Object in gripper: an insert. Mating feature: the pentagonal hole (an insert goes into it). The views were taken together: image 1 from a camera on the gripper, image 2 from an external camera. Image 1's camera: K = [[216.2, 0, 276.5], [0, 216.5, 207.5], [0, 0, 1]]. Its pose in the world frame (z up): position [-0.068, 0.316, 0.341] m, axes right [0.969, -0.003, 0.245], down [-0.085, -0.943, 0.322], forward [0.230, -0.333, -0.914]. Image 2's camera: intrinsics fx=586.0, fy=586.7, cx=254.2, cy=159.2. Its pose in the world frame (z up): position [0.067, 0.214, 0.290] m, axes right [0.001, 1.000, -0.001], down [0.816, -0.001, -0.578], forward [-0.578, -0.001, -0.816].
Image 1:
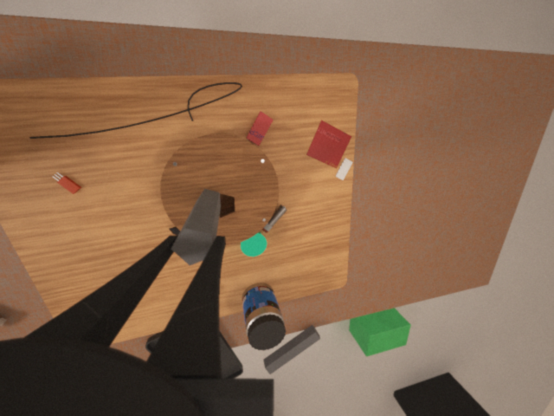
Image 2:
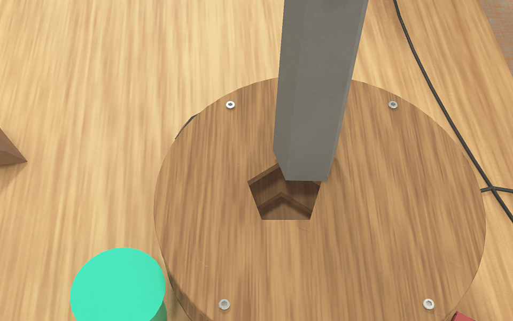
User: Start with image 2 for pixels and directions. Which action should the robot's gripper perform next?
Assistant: Tilt the insert's back end 3° nearer to the camera, pivoting on its tip. Move the insert 7.5 mm to the left and 16.8 mm nearer to the camera. Then slide it straight in.
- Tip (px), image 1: (209, 200)
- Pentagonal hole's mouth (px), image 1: (223, 205)
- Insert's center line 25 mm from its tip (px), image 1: (207, 205)
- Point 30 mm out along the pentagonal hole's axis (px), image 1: (224, 213)
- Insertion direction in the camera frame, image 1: [-0.25, -0.32, 0.91]
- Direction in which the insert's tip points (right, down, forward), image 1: [-0.20, -0.30, 0.93]
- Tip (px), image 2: (304, 158)
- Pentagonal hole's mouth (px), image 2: (284, 191)
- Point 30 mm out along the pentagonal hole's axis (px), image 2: (287, 151)
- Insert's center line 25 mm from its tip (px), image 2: (310, 121)
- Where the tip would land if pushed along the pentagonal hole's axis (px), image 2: (304, 162)
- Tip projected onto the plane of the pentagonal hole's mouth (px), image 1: (209, 199)
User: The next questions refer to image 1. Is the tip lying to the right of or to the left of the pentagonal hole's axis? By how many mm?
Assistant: 16.8 mm left
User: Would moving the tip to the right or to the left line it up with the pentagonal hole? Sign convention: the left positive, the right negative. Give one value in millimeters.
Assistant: -16.8
